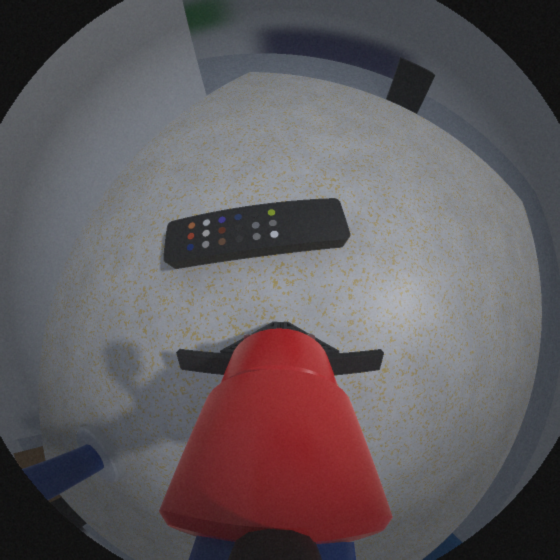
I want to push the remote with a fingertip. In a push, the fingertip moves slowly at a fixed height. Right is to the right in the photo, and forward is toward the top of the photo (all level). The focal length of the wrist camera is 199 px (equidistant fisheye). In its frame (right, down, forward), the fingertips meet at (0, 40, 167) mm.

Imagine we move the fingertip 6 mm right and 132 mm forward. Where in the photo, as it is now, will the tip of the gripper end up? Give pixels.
(285, 198)

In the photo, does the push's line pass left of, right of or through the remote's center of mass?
Right of it

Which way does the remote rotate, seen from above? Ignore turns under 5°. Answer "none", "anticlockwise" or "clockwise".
anticlockwise
